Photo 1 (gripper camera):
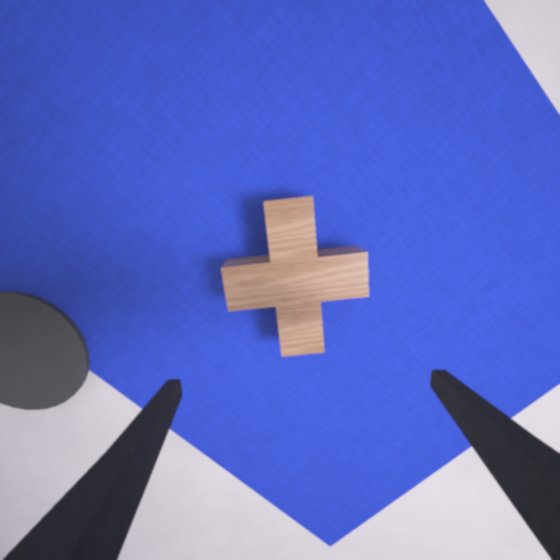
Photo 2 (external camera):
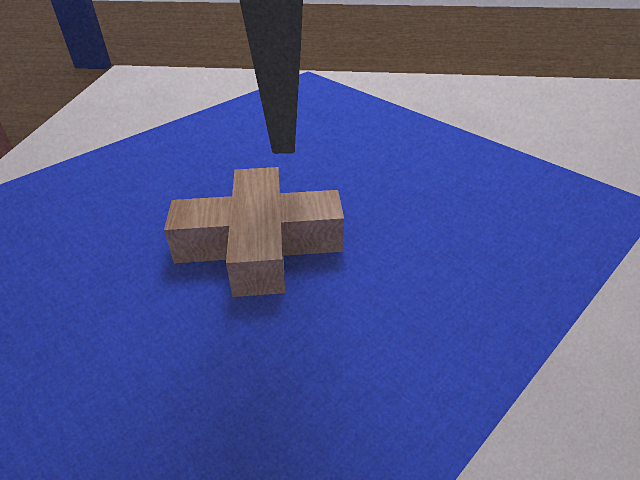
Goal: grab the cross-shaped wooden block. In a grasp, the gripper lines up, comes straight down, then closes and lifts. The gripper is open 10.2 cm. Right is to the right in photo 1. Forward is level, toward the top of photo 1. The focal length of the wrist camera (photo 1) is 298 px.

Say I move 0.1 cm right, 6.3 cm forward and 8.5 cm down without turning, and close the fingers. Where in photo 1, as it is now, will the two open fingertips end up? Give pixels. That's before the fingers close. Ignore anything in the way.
(214, 215) and (378, 209)

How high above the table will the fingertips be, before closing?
0.8 cm

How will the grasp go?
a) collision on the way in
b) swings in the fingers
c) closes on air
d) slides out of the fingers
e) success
e
